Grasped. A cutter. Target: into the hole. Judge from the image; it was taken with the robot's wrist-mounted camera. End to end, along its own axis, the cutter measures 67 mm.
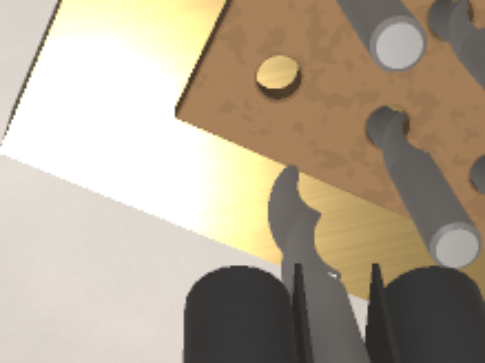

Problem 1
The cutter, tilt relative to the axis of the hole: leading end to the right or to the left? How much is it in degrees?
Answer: 0°
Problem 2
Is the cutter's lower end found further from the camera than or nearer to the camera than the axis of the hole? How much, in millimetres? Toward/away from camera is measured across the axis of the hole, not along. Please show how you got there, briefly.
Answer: Leading end at (285, 186), hole at (279, 78)
Gap along the axis ≈ 33.4 mm
Pushed straight in, it lands at (264, 113)
Its miss has a component of 28.5 px further from the camera
Scale that way ≈ 5.23 px/mm
Offset = 28.5 / 5.23 = 5.4 mm
So: 5.4 mm further
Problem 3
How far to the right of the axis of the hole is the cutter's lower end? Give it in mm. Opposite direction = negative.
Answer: -4.6
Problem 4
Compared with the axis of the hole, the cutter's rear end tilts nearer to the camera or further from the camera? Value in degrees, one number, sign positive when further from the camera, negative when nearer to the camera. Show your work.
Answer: If it were straight, the cutter would be seen about 24° from end-on
It's seen about 23° from end-on
Its rear end leans 24 - 23 = 1° nearer to the camera, so its leading end points further from the camera
So: -1
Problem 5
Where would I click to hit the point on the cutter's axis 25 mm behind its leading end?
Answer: (305, 256)
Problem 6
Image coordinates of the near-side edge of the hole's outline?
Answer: (273, 57)
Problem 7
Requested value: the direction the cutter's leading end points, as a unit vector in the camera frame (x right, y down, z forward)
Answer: [-0.05, -0.43, 0.90]
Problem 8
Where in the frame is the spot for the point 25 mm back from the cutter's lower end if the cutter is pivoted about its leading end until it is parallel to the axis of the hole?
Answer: (307, 259)
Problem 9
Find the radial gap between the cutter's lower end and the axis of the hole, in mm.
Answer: 7.1
